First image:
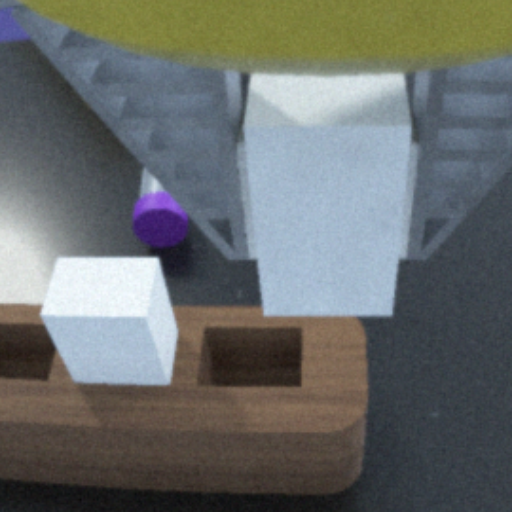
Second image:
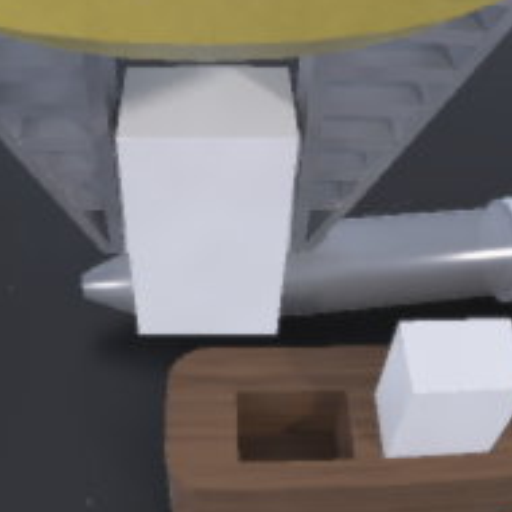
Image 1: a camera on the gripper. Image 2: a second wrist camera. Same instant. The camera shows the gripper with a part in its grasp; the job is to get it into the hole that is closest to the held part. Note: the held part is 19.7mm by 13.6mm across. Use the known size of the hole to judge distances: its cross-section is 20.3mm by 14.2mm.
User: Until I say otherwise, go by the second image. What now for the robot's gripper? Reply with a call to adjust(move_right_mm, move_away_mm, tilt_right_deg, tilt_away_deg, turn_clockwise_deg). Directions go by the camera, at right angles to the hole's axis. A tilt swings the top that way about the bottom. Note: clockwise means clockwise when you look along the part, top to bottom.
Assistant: adjust(15.9, -3.9, 0, 0, 0)
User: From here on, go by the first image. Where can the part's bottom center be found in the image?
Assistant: (327, 281)
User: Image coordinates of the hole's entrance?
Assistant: (250, 356)
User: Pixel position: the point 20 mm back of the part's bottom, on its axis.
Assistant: (327, 189)
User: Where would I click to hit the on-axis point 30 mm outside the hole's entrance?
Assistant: (235, 254)
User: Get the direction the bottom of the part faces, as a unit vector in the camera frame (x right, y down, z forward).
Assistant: [-0.01, 0.67, 0.74]
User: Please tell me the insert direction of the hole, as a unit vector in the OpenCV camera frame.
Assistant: [-0.01, 0.67, 0.74]
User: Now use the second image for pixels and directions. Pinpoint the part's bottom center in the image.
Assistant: (207, 297)
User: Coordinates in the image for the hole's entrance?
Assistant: (294, 425)
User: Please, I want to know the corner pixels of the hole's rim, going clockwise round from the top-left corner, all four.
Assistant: (236, 392), (346, 390), (354, 459), (238, 462)
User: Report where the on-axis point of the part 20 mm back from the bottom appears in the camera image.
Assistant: (207, 201)
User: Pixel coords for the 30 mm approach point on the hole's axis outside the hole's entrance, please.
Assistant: (313, 327)
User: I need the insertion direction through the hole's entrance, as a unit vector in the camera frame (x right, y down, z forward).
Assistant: [-0.01, 0.67, 0.74]
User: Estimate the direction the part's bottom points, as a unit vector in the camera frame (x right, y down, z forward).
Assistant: [-0.01, 0.67, 0.74]
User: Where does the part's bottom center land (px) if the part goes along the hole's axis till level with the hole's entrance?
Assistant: (208, 399)
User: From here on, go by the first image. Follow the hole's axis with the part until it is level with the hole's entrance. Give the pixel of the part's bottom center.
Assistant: (328, 380)
